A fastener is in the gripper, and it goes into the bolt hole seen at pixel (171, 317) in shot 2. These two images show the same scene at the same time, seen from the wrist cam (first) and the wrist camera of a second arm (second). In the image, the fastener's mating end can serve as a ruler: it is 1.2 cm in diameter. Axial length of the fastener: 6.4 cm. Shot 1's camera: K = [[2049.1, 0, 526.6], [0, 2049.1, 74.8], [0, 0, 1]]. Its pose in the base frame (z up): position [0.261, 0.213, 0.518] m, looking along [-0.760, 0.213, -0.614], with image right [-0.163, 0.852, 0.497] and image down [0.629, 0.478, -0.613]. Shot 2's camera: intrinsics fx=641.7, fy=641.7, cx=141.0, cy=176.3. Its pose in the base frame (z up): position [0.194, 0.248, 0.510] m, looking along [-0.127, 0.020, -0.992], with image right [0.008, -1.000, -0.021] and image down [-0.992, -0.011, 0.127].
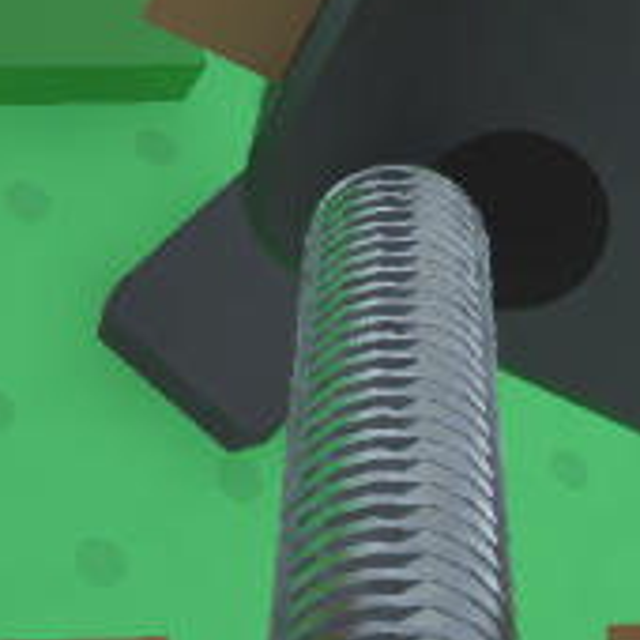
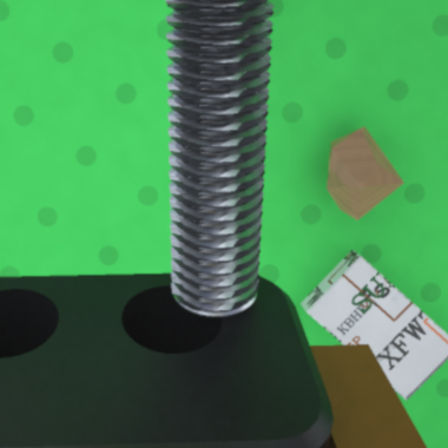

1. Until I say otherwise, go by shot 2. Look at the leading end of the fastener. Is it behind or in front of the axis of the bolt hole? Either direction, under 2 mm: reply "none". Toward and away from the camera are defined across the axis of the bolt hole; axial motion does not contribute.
Behind

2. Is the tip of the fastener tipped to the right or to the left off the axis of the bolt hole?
Right

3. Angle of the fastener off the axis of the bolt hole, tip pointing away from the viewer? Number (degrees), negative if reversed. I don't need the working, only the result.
-1

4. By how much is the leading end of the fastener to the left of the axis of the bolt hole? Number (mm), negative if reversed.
-5

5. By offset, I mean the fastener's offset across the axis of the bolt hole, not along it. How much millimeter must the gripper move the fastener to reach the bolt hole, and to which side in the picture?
5 mm to the left
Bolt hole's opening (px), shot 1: [510, 221]
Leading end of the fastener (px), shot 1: [396, 240]
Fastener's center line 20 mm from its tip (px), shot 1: [394, 404]
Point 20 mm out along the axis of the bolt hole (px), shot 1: [520, 370]
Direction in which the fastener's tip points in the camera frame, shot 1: [-0.05, -0.39, 0.92]
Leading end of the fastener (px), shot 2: [214, 291]
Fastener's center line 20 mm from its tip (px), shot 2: [216, 160]
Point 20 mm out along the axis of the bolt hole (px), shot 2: [175, 184]
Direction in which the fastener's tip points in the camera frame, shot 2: [0.04, 0.88, 0.47]
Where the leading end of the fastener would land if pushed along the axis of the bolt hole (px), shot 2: [214, 294]
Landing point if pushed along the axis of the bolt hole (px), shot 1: [396, 237]
